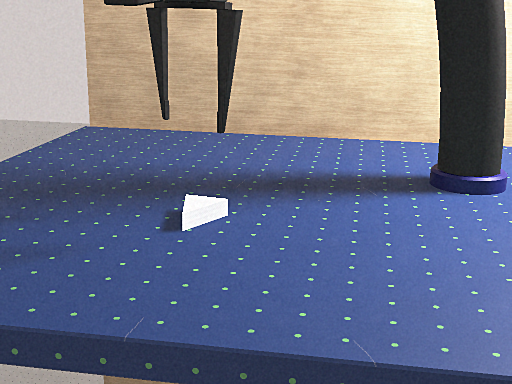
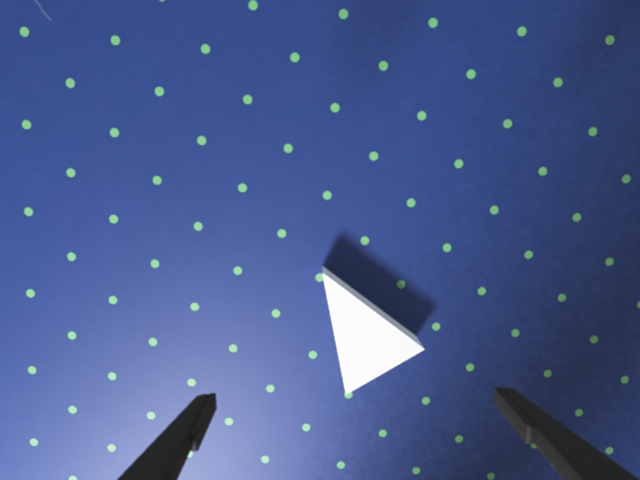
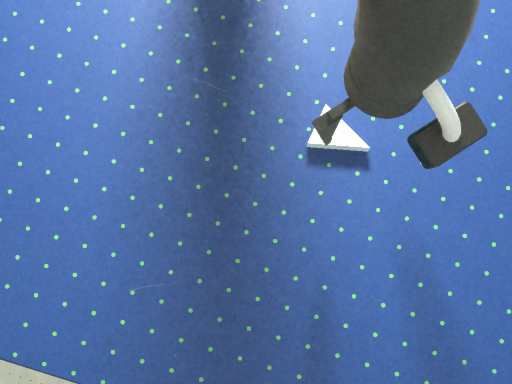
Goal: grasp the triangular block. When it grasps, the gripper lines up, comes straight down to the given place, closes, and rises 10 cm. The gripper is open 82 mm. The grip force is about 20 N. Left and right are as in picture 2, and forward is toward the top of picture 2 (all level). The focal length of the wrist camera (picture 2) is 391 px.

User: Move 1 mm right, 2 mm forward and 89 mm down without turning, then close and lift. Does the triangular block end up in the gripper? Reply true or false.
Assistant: true

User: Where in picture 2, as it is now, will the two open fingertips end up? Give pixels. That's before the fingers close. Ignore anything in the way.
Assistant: [261, 301] and [419, 298]

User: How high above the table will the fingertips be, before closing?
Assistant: 9 mm
